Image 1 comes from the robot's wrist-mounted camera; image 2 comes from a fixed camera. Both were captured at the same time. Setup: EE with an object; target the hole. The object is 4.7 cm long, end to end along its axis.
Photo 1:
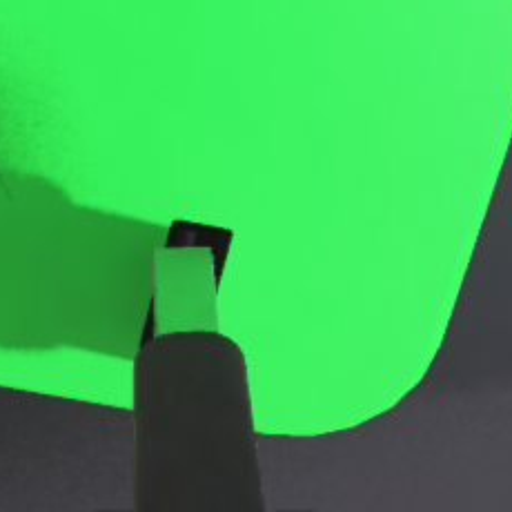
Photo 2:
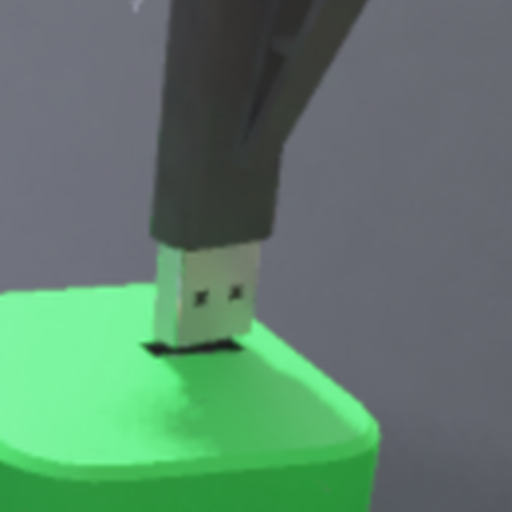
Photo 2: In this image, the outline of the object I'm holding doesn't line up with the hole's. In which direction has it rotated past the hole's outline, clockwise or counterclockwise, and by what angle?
Counterclockwise, 13°.

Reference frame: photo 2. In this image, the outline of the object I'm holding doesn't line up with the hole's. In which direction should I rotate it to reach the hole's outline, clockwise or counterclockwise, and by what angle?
Clockwise, 13°.

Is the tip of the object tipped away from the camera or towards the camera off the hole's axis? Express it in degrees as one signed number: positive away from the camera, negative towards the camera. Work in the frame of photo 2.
-2

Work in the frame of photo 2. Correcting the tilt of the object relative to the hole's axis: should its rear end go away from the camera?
No

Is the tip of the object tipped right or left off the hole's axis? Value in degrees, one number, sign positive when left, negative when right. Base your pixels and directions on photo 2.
-1

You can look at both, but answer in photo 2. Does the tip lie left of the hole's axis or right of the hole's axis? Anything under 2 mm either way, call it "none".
none

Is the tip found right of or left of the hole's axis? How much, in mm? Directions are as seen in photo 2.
1.0 mm right

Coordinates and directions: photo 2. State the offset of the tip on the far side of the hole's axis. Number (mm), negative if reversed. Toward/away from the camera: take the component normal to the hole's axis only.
0.5

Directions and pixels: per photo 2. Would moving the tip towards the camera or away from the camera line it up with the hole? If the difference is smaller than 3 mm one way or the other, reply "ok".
ok

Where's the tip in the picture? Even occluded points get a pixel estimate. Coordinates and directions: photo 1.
(182, 312)

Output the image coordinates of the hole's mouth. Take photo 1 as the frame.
(185, 291)

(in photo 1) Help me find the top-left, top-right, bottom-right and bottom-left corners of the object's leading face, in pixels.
(152, 246), (211, 244), (211, 375), (154, 377)

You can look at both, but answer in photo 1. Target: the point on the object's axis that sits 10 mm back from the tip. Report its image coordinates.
(188, 399)

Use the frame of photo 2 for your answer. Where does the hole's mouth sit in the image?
(192, 346)

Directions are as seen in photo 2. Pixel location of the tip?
(201, 336)

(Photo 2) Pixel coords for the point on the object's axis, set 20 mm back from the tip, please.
(218, 169)

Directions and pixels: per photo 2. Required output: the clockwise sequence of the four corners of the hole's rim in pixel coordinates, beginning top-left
(135, 342), (230, 335), (248, 350), (153, 358)

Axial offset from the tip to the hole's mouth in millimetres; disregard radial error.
1.2 mm

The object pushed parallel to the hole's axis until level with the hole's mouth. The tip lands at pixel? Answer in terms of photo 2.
(200, 346)

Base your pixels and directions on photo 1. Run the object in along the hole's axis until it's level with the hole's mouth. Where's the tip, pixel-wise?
(182, 302)
